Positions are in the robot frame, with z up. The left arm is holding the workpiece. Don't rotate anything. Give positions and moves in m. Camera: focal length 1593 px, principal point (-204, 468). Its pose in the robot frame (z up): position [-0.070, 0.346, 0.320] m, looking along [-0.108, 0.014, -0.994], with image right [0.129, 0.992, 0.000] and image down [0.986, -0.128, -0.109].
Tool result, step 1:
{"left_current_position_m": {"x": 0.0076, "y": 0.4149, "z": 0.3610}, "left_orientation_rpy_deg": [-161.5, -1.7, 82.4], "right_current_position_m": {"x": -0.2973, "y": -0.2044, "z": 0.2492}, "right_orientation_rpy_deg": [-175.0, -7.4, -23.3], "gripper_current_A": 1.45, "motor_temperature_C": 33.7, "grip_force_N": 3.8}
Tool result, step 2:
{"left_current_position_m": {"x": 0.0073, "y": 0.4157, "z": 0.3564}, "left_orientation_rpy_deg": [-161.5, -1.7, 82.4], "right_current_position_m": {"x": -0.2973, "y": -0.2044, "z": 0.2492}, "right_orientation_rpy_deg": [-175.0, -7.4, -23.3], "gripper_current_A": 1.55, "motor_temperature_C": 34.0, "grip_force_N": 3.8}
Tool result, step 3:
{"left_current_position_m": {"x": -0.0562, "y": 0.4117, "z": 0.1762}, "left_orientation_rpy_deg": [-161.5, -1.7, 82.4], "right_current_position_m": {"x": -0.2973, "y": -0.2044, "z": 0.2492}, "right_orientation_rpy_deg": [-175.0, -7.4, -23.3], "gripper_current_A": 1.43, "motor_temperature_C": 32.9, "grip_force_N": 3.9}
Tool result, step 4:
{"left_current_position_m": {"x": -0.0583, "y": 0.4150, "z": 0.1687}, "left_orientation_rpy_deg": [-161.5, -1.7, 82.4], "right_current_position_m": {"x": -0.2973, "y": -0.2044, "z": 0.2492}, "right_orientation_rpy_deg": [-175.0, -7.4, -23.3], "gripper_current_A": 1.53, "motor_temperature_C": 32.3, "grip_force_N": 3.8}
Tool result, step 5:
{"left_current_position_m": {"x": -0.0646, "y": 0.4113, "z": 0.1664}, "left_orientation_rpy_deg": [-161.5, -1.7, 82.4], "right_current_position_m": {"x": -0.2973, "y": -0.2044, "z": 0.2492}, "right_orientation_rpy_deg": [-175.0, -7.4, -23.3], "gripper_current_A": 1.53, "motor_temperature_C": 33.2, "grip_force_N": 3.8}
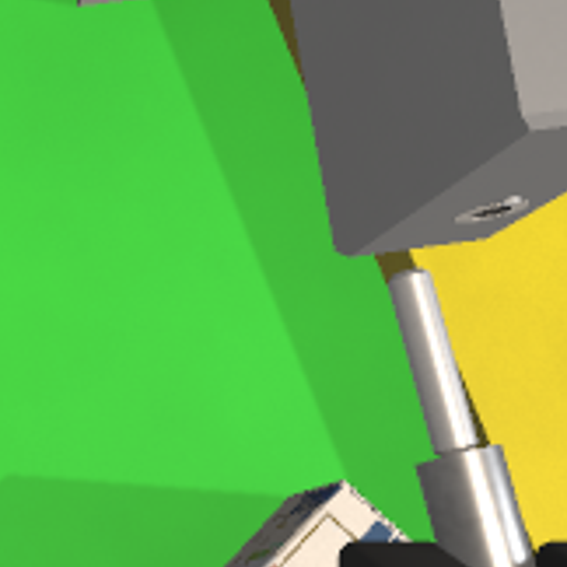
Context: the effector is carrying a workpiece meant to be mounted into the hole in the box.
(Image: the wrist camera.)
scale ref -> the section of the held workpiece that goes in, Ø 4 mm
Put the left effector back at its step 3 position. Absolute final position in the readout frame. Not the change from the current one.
{"x": -0.0562, "y": 0.4117, "z": 0.1762}
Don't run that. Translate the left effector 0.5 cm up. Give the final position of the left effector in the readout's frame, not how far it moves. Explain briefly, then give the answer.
Now at {"x": -0.0646, "y": 0.4113, "z": 0.1664}
Move by {"x": 0.0000, "y": 0.0000, "z": 0.0050}
x: -0.0646 + 0.0000 = -0.0646
y: 0.4113 + 0.0000 = 0.4113
z: 0.1664 + 0.0050 = 0.1714
So: {"x": -0.0646, "y": 0.4113, "z": 0.1714}
